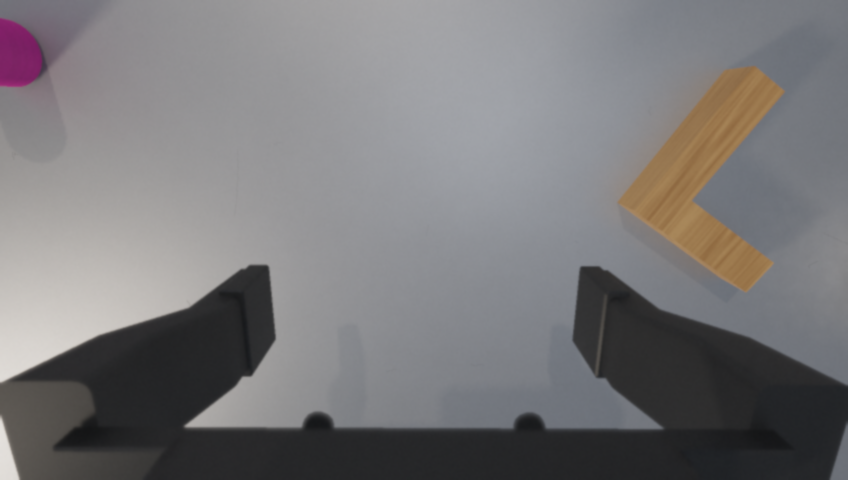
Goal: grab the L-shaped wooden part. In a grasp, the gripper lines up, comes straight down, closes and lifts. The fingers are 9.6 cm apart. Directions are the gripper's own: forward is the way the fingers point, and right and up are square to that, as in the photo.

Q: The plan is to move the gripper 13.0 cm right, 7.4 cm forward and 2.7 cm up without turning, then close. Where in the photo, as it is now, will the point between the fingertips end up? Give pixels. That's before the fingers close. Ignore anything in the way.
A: [707, 185]

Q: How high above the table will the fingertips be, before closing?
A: 1.0 cm

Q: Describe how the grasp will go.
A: It's held firmly, and lifts cleanly.
